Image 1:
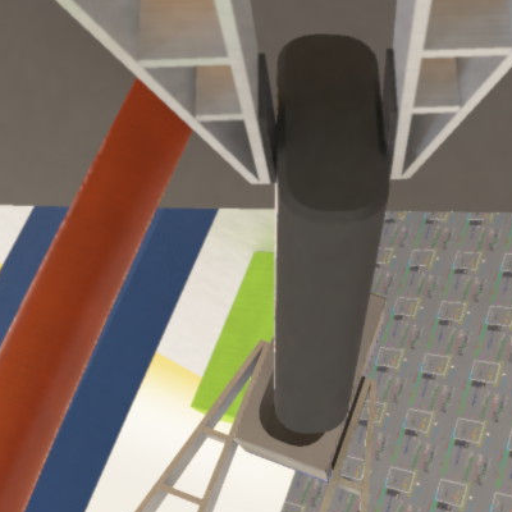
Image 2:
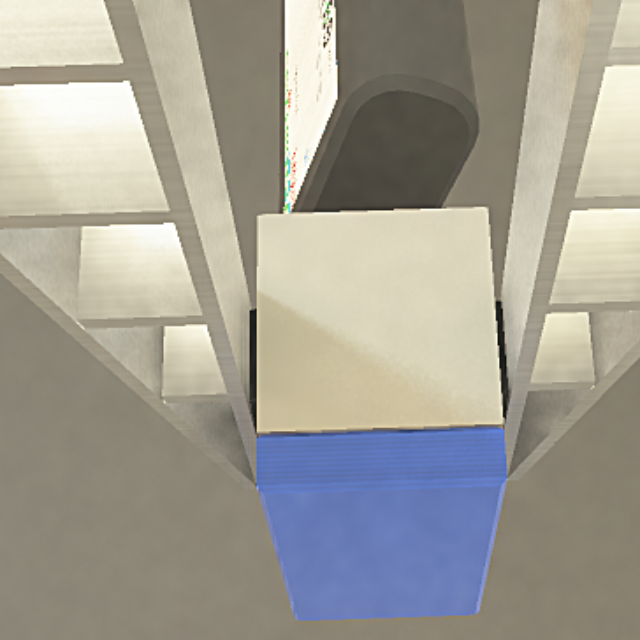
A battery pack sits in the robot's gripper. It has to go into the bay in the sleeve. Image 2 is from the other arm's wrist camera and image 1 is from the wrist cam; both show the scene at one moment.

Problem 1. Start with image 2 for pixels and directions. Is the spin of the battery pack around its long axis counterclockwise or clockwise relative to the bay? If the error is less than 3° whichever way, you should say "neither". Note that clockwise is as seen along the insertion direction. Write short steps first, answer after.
Across its tip, its midline runs from [319, 195] to [426, 223]
Matched to the bay, that would run from [317, 212] to [430, 207]
So it's rolled about 22° counterclockwise
Answer: counterclockwise

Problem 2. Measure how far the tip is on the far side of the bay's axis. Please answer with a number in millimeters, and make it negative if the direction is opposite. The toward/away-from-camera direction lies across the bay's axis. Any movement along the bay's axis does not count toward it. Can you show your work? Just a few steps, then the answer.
Tip at [373, 210], bay at [376, 318]
Gap along the axis ≈ 14.8 mm
Pushed straight in, it lands at [377, 316]
Its miss has a component of 1.5 px to the near side
Scale that way ≈ 4.28 px/mm
Offset = 1.5 / 4.28 = 0.4 mm
Answer: -0.4

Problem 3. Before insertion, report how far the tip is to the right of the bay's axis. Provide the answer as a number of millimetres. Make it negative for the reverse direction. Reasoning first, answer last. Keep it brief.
Tip at [373, 210], bay at [376, 318]
Gap along the axis ≈ 14.8 mm
Pushed straight in, it lands at [377, 316]
Its miss has a component of 1.3 px right
Scale that way ≈ 8.51 px/mm
Offset = 1.3 / 8.51 = 0.2 mm
Answer: 0.2

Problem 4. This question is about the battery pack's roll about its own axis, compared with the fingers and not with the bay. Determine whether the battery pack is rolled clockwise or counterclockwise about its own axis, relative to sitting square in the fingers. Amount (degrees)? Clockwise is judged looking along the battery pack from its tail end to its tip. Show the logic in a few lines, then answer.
Across its tip, its midline runs from [319, 195] to [426, 223]
Square in the fingers, that would run from [319, 196] to [426, 223]
So it's rolled about 1° counterclockwise
Answer: 1° counterclockwise

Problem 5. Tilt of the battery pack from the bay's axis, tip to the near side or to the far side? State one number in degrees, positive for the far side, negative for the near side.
-14
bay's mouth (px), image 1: [312, 366]
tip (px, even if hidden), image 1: [310, 355]
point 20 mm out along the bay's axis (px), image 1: [309, 348]
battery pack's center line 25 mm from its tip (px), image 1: [314, 302]
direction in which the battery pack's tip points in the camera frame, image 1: [-0.07, 0.60, 0.80]
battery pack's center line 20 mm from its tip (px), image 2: [368, 105]
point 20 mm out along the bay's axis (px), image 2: [371, 175]
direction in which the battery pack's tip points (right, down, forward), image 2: [0.05, 0.83, -0.56]
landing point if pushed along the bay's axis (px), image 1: [312, 367]
